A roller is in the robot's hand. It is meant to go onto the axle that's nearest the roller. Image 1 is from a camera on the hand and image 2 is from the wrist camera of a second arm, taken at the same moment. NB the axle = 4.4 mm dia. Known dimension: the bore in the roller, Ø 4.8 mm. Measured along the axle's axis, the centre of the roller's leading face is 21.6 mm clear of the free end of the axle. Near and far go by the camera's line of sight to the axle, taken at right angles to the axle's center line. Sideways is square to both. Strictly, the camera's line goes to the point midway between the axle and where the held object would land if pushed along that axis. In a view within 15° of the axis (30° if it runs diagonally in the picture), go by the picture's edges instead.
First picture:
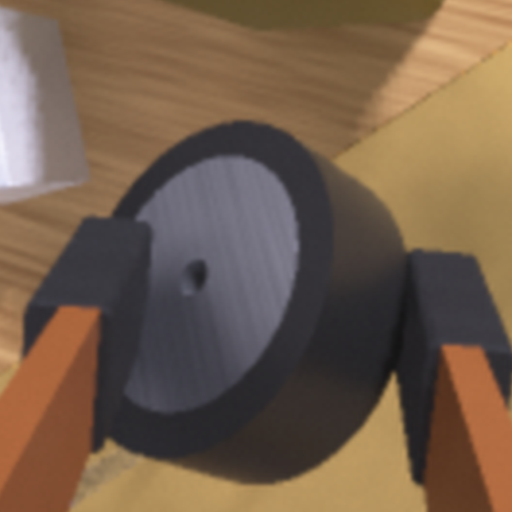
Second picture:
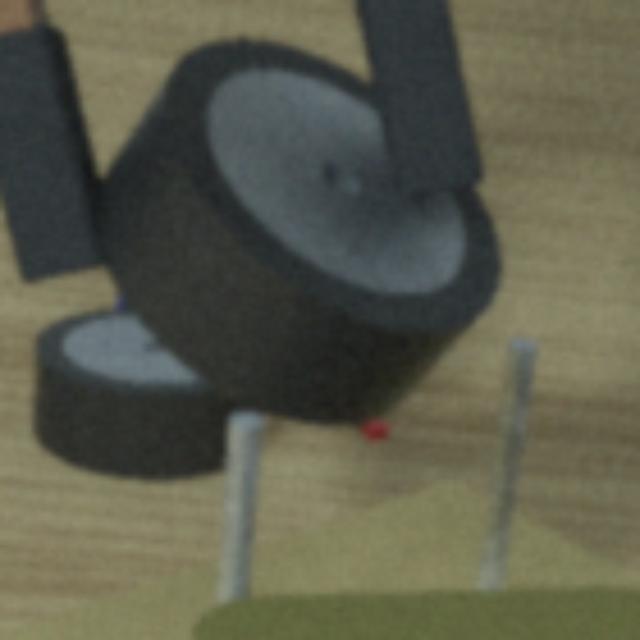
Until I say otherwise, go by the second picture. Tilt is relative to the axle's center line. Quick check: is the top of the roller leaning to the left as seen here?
No.

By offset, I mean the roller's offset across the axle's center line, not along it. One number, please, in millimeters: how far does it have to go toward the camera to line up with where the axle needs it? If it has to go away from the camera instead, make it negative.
-7.7 mm

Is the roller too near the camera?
Yes

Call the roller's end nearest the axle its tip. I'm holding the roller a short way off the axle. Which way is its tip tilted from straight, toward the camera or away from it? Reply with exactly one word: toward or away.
away
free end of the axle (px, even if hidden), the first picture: (314, 344)
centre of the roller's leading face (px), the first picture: (279, 317)
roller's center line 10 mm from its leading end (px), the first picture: (233, 295)
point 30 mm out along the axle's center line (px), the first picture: (253, 386)
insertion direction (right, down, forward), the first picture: [0.29, 0.10, 0.95]
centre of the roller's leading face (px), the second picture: (261, 281)
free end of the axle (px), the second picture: (247, 420)
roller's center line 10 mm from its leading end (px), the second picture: (304, 225)
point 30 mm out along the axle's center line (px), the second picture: (264, 194)
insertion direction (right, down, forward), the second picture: [-0.10, 0.92, 0.37]
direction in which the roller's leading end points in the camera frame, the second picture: [-0.54, 0.62, 0.57]
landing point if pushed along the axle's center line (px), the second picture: (248, 445)
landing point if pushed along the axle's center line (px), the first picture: (319, 295)

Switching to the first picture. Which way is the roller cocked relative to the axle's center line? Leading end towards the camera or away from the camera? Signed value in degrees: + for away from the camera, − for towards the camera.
-8

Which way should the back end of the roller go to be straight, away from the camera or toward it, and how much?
Toward the camera, 8 degrees.

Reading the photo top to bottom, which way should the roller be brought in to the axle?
Toward the bottom

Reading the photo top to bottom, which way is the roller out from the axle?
Toward the top

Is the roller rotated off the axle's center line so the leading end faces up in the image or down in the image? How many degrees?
32 degrees down
